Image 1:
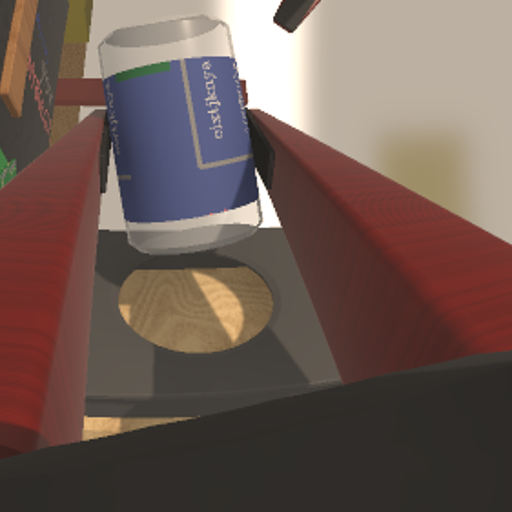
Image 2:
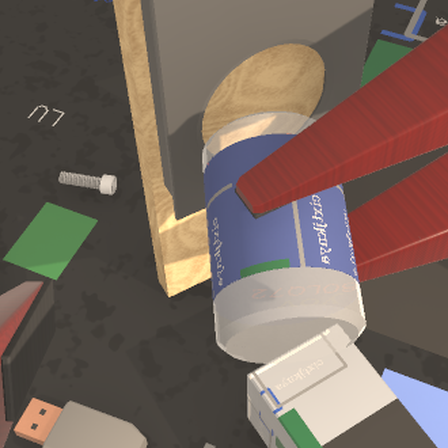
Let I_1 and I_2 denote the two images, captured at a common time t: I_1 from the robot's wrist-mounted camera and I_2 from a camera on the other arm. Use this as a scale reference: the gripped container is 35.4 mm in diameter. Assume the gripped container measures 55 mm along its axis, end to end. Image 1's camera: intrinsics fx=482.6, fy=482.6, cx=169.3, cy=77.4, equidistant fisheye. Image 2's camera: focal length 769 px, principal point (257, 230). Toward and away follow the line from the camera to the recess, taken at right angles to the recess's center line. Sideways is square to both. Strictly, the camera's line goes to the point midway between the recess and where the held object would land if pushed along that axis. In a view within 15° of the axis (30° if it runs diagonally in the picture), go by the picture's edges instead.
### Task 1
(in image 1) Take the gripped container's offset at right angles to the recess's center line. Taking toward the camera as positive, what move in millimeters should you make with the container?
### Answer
7.7 mm
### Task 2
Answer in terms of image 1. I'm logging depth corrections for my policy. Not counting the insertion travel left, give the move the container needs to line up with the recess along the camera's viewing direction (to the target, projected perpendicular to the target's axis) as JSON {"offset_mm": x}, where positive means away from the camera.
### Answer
{"offset_mm": -7.7}
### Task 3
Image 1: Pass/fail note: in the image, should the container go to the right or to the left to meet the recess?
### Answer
To the right
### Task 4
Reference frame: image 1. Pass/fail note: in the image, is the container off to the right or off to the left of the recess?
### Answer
Off to the left
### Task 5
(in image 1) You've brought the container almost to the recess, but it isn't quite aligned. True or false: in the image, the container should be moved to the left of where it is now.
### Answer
False
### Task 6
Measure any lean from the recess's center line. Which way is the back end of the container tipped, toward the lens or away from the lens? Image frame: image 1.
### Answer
Away from the lens
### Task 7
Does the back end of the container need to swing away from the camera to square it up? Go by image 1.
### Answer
No
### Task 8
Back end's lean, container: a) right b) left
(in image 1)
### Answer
b
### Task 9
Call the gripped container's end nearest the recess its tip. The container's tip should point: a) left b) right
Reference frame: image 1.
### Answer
a
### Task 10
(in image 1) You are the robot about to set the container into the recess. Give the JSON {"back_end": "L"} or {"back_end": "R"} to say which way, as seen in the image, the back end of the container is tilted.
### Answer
{"back_end": "L"}
